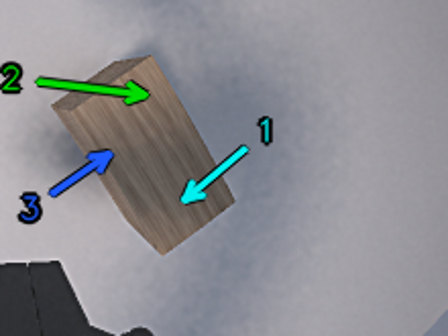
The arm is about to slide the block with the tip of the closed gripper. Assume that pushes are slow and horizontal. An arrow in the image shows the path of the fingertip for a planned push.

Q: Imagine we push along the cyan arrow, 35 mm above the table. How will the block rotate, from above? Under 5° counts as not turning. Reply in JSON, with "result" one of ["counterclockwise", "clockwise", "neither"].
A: {"result": "clockwise"}
